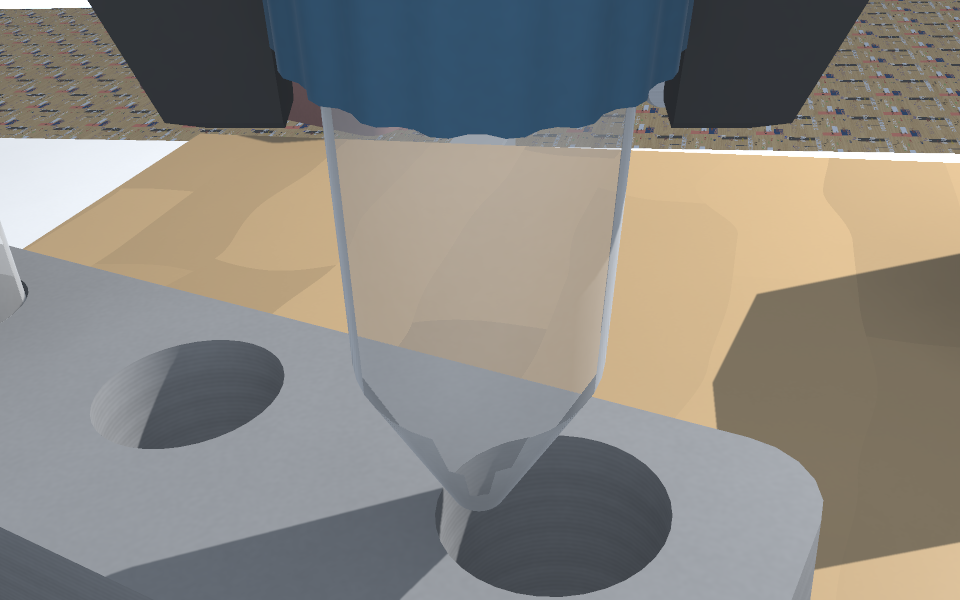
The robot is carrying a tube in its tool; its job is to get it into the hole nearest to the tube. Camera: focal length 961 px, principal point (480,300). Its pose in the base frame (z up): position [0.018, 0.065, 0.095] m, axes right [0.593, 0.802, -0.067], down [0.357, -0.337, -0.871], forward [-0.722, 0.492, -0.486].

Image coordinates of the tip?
(478,488)
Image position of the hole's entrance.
(552,507)
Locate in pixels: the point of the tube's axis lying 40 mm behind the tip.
(478,139)
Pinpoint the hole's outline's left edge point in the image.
(435,514)
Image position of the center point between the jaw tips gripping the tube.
(478,113)
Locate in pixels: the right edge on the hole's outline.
(670,500)
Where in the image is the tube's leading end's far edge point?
(478,467)
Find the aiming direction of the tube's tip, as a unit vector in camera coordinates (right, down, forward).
[0.00, 0.75, 0.66]
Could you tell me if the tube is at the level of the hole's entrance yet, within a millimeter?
Yes
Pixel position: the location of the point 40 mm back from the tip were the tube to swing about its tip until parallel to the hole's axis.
(444,93)
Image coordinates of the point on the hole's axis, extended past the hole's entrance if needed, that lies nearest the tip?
(552,501)
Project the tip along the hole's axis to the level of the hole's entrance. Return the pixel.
(479,494)
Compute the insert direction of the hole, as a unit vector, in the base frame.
[0.00, 0.00, -1.00]
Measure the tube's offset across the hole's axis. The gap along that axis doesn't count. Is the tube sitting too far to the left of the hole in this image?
Yes
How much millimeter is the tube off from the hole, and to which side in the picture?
7.0 mm to the left
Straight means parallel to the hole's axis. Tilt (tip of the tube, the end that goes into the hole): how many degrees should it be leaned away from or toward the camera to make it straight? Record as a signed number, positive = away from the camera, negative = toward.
-12°
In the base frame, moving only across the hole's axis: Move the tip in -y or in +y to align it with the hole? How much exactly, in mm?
+y, 4.2 mm
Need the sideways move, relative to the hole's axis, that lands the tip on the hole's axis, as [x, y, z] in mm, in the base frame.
[6.2, 4.2, 0.0]
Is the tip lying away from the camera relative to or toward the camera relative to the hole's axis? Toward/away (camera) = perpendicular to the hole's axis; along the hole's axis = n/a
Away
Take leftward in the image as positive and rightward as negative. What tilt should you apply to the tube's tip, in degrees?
-4°
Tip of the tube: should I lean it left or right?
Right.
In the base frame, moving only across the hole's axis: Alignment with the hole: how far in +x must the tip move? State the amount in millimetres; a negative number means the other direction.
6.2
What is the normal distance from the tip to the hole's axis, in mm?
7.5 mm
